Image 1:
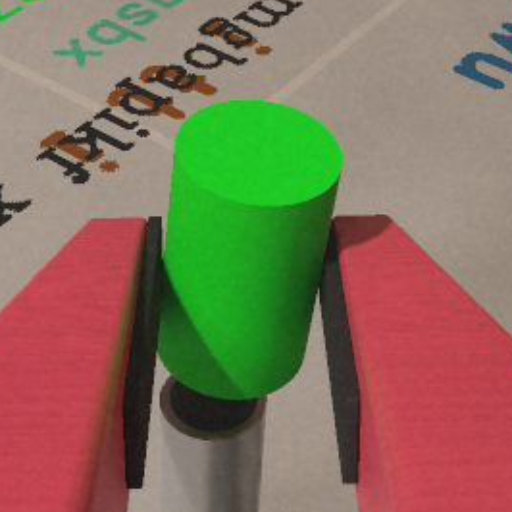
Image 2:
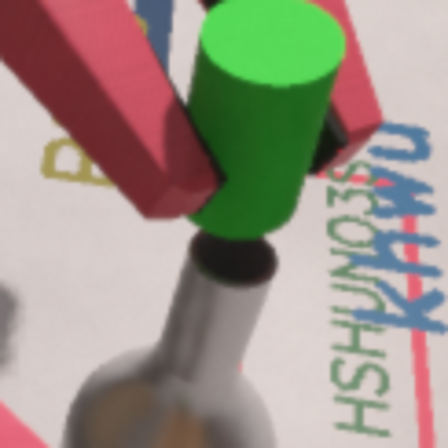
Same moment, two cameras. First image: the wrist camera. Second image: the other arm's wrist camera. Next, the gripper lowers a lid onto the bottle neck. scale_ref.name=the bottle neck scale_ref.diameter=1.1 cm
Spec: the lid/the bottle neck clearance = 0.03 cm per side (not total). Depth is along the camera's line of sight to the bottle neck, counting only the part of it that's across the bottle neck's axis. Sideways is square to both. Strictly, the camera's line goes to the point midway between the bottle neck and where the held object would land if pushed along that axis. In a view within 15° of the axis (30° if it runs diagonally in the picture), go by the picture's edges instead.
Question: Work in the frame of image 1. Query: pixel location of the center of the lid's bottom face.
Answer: (230,344)
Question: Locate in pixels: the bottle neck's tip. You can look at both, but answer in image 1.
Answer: (213,397)
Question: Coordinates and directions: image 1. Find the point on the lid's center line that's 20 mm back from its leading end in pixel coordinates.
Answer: (254,185)
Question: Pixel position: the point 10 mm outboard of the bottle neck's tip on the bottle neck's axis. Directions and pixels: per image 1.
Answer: (216,327)
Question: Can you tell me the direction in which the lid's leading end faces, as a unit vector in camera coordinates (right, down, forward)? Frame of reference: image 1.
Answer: [-0.14, 0.77, 0.62]
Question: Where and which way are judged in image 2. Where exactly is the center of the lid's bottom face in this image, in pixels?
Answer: (233,194)
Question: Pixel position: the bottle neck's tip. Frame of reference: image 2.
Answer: (233,254)
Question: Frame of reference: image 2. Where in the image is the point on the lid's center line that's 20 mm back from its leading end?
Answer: (265,66)
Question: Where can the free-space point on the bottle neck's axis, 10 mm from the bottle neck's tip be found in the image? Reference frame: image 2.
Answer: (253,197)
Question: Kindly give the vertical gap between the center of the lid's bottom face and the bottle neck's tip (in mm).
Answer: 9.5 mm
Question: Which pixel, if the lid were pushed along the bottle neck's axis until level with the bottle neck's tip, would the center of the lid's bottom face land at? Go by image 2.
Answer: (215,248)
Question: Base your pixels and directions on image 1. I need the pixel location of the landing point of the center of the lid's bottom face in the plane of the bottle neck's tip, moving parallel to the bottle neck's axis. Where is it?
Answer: (227,410)
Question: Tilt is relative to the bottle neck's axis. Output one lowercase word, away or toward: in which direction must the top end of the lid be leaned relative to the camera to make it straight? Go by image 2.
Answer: away
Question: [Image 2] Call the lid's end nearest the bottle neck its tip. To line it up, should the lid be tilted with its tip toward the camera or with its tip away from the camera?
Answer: Tilt it 3° with its tip toward the camera.
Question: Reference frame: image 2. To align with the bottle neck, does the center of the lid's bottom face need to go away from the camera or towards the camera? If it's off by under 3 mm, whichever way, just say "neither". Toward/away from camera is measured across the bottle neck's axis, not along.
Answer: neither
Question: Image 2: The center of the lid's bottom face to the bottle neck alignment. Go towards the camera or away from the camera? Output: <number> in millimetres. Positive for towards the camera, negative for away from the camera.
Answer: 0.1
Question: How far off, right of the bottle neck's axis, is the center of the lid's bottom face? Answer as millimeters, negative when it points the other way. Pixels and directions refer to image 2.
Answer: -2.2
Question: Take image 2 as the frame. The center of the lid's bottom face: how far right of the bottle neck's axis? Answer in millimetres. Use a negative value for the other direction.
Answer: -2.2
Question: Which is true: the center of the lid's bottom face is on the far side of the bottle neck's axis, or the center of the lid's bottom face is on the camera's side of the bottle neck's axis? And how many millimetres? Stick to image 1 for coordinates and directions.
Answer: Camera's side, 1.7 mm
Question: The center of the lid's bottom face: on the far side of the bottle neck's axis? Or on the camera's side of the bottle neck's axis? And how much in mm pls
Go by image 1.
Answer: Camera's side, 1.7 mm
